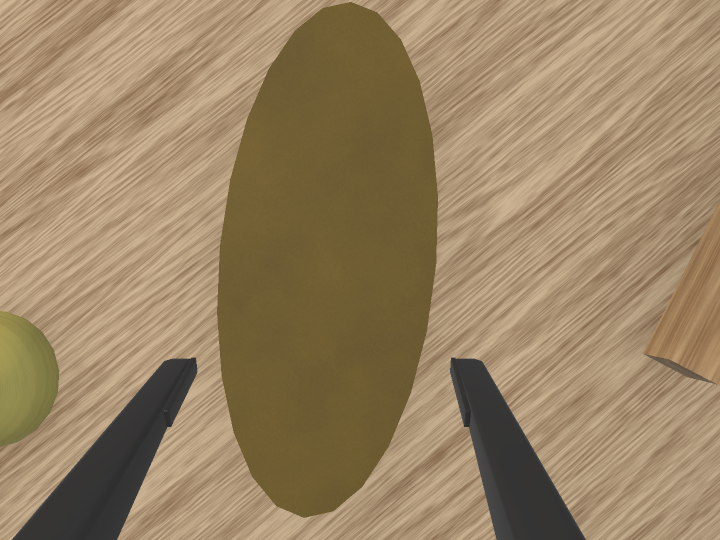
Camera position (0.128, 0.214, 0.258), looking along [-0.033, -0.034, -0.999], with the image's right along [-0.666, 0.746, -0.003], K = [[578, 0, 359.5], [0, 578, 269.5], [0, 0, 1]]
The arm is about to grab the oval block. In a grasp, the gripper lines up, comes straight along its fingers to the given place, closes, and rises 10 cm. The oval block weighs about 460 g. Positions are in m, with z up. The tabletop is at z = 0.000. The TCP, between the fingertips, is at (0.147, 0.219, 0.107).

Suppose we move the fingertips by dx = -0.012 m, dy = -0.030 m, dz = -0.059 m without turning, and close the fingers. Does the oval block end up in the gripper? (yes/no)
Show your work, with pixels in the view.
Open fingertips: (203, 265) and (384, 265)
Their height above the table: 0.048 m
Way in: clear.
Between the pads: nothing. They close 0.006 m short of it.
Answer: no
